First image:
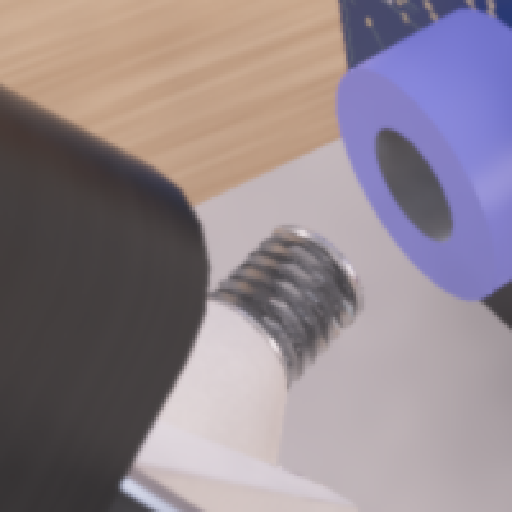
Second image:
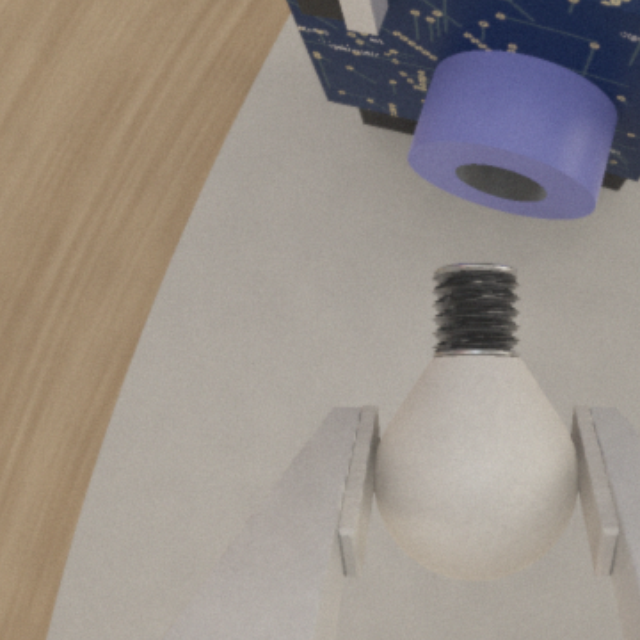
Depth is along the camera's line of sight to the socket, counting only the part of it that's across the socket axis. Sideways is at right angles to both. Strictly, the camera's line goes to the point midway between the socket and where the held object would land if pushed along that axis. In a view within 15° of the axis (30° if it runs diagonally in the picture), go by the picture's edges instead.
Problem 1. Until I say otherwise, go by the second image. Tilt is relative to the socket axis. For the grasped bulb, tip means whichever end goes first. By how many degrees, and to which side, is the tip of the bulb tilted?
15° to the left
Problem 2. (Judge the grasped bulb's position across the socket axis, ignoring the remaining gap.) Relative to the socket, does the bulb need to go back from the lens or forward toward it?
Forward toward the lens, 3.8 mm.
